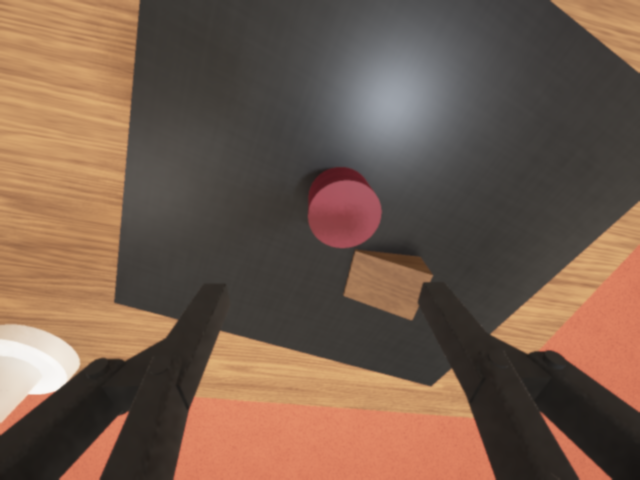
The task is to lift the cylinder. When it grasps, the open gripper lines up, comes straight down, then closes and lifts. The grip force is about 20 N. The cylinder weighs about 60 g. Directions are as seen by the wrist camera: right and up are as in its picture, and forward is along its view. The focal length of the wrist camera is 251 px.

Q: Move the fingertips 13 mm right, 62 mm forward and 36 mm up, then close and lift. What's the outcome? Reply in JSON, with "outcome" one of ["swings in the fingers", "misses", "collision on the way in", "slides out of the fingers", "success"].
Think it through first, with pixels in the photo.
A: Open fingertips: [285, 215] and [402, 215]
Their height above the table: 43 mm
Way in: clear.
Between the pads: nothing. They close 8 mm short of it.
Answer: {"outcome": "misses"}
